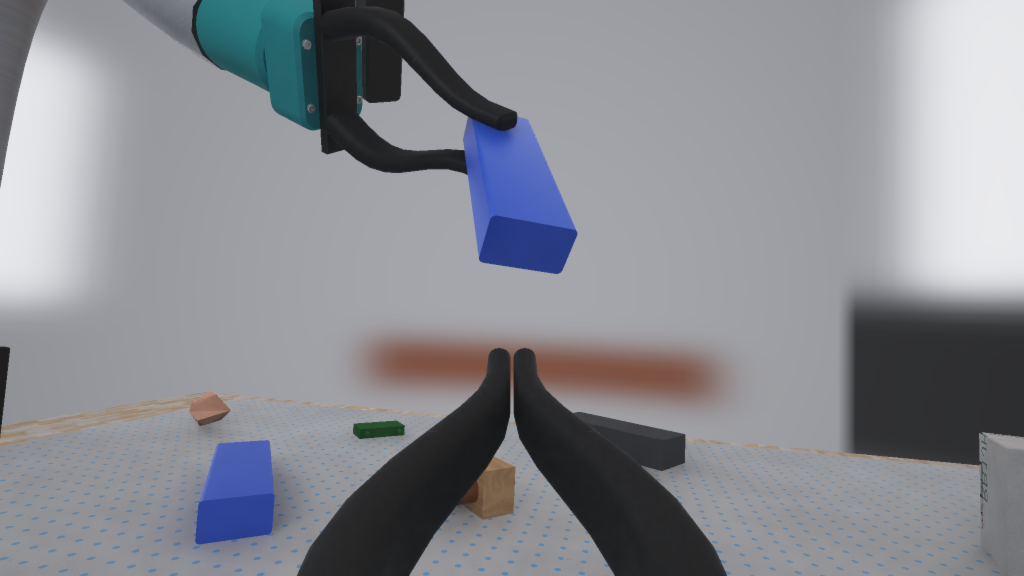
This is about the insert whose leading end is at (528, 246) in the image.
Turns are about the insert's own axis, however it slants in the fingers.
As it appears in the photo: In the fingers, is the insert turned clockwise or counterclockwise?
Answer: clockwise
